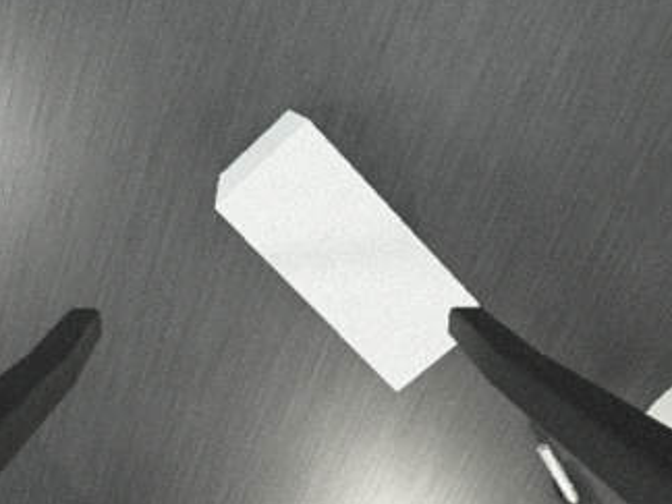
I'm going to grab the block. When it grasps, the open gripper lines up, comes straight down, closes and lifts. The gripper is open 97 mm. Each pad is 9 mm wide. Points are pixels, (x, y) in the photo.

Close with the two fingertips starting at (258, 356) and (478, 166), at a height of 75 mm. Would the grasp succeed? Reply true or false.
false
